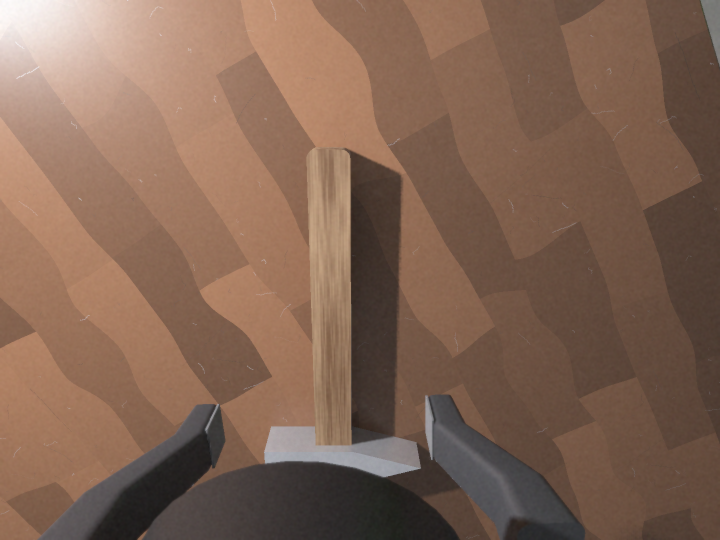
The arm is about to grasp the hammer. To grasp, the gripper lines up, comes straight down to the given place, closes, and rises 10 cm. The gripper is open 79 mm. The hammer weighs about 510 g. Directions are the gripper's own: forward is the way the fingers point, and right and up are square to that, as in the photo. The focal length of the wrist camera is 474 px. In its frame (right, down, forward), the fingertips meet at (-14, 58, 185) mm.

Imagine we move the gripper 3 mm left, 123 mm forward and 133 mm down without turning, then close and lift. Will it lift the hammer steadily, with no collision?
No
